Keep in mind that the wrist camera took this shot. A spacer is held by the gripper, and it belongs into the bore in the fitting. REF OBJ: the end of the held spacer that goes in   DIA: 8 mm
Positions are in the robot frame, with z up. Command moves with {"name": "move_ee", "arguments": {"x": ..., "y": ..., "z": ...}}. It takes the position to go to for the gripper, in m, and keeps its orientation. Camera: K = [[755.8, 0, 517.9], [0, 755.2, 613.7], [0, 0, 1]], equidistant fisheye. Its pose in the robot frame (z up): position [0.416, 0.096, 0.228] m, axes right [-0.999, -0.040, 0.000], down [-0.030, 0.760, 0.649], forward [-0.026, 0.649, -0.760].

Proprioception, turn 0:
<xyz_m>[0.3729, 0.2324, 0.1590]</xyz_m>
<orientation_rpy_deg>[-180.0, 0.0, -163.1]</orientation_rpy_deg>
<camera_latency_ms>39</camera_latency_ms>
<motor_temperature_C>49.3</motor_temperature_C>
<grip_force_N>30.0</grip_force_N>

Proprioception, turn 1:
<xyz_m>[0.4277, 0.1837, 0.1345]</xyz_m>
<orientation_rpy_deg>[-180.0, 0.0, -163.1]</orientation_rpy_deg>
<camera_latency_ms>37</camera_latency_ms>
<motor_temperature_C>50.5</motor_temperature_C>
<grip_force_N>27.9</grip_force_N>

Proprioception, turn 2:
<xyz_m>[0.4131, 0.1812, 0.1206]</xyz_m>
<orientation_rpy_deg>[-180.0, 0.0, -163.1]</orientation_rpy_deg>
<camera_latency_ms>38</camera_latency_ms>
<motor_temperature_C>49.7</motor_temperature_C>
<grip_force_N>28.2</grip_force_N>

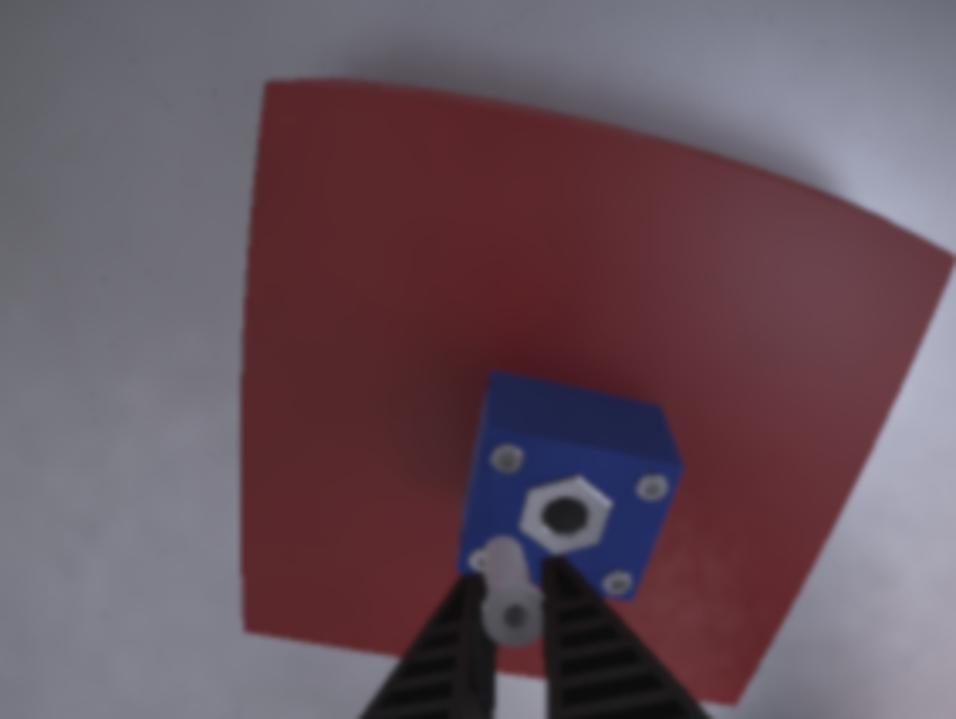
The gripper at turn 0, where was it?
[0.3729, 0.2324, 0.1590]
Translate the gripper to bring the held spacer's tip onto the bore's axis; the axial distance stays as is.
{"name": "move_ee", "arguments": {"x": 0.4003, "y": 0.1766, "z": 0.1206}}
